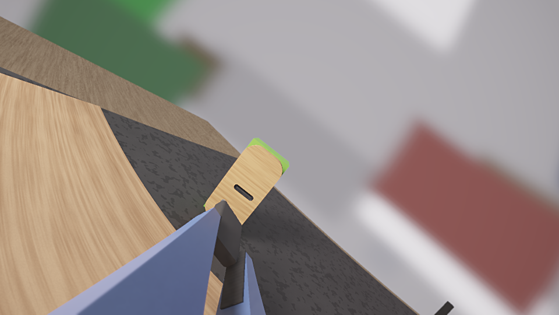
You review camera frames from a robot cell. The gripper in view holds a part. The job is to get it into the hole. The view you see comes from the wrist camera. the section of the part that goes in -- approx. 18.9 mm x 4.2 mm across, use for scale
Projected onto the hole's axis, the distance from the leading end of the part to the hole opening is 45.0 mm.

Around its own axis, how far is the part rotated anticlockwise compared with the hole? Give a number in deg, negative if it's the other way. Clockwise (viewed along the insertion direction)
-23.6
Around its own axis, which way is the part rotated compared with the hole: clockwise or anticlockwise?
Clockwise
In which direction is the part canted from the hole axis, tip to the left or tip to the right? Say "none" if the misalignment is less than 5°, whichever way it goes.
Left
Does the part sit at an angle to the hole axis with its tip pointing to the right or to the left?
Left
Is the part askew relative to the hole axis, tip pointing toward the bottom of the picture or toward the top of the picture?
Up
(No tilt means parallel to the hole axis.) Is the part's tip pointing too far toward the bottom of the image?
No
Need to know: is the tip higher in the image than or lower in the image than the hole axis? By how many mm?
Lower, 1.2 mm
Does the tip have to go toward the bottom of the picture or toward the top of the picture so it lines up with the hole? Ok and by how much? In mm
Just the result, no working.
Up, 1.2 mm
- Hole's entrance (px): x=243, y=192
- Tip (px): x=229, y=211
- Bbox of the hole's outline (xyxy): [233, 184, 253, 200]
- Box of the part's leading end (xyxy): [219, 198, 240, 223]
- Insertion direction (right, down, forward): [0.03, -0.10, 0.99]
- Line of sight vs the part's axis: 25.4°
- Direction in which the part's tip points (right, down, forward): [-0.10, -0.19, 0.98]
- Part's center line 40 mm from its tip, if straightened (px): x=210, y=237
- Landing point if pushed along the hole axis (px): x=242, y=194
